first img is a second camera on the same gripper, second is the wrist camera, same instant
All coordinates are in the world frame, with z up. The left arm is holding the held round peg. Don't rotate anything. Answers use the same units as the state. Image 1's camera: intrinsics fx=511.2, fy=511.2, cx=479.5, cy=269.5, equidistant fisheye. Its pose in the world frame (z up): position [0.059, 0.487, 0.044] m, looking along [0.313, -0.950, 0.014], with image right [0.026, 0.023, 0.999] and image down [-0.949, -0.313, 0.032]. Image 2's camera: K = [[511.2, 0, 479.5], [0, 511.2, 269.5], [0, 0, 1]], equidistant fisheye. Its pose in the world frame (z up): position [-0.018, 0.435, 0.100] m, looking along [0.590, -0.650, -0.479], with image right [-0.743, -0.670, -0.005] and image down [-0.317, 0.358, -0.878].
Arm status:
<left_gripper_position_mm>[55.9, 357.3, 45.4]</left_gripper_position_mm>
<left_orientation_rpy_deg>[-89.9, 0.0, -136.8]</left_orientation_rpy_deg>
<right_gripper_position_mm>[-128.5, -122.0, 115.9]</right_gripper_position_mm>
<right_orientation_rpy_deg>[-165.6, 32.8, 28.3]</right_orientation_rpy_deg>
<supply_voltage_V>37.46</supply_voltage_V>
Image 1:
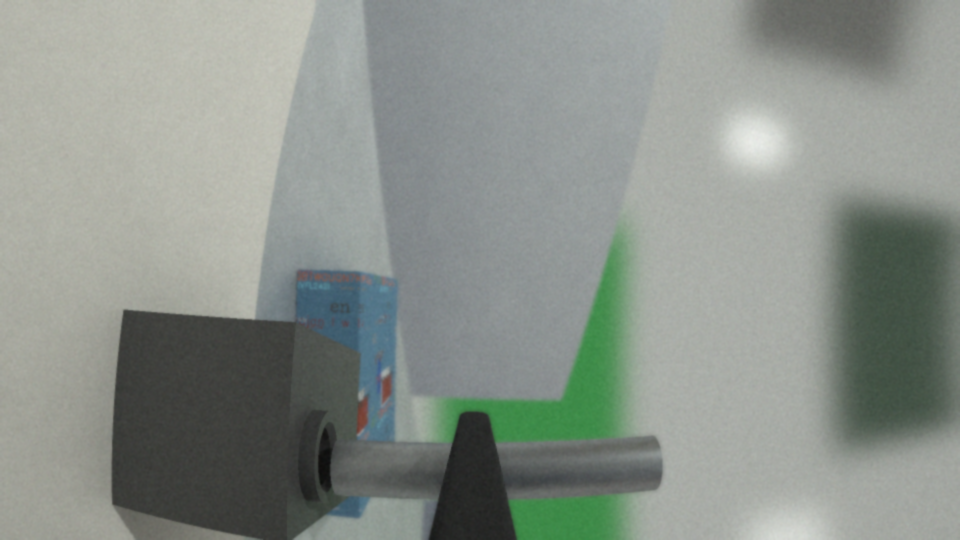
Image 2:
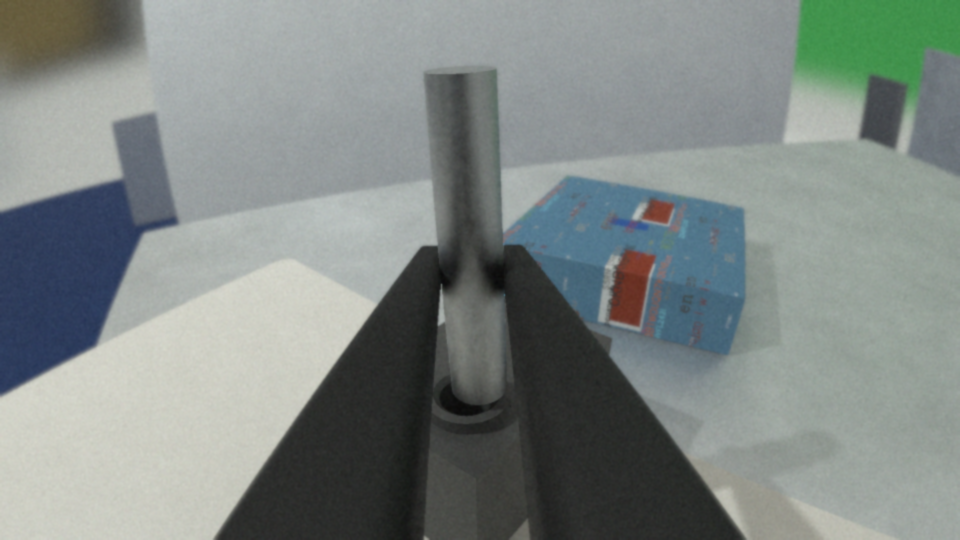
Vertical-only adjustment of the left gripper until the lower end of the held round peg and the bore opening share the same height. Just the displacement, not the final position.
[0.0, 0.0, -2.2]
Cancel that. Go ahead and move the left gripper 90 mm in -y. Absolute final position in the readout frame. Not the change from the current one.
[55.9, 267.3, 45.4]
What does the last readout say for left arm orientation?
[-89.9, 0.0, -136.8]
